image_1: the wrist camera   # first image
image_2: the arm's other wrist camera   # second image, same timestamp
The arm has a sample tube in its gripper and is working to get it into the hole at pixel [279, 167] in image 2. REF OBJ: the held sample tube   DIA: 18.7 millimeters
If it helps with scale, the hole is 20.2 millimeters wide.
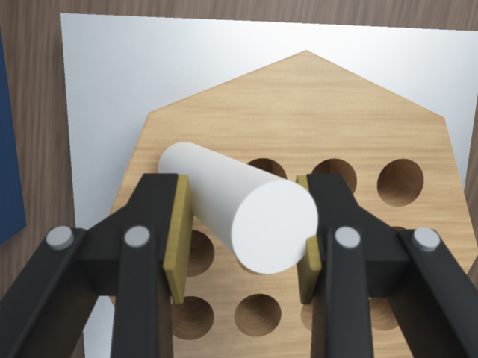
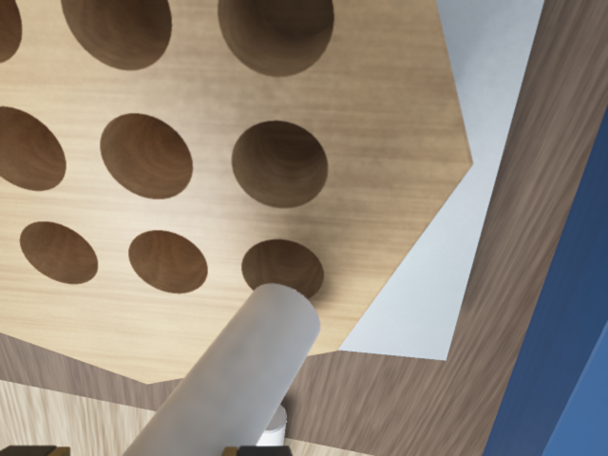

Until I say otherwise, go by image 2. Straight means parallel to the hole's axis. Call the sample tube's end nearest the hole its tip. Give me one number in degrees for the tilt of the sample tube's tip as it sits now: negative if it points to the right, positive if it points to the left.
-17°
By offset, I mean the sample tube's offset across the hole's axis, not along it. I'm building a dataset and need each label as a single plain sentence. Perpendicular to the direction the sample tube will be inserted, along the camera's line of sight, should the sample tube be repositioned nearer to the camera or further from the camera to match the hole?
It should be repositioned nearer to the camera.
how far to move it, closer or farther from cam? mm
closer, 34.5 mm
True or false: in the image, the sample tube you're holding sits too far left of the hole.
False
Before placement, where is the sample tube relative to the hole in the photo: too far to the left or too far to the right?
It's too far to the right.
